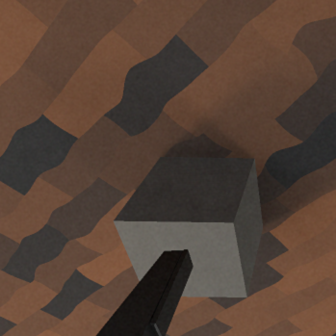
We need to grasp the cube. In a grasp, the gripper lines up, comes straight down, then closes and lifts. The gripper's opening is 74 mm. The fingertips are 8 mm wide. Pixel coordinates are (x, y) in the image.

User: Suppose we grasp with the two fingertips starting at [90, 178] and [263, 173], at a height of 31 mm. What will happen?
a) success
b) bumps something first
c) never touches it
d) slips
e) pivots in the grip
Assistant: c
